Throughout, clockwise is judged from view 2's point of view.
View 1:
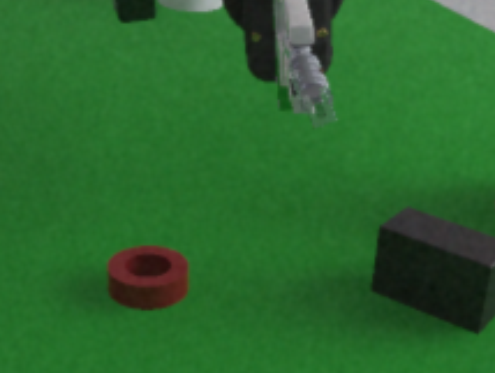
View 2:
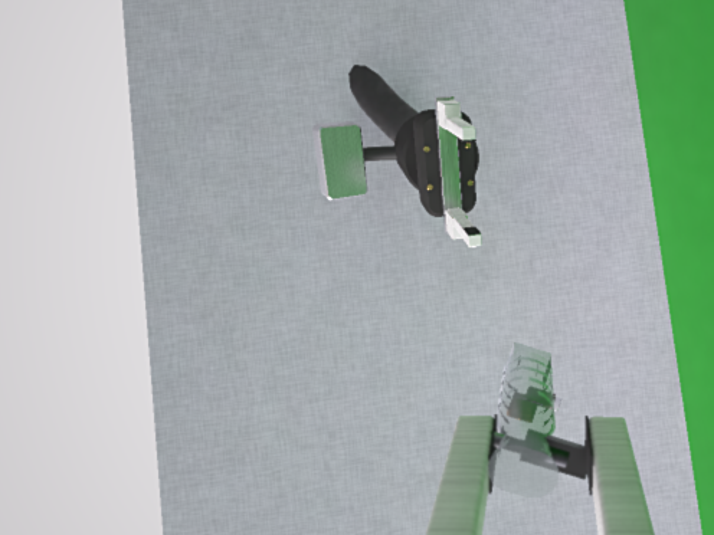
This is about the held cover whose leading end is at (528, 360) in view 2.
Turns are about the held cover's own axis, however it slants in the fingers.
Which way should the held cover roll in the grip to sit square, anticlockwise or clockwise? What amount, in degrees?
18 deg anticlockwise
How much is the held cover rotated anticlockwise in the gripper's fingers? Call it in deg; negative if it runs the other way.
-18
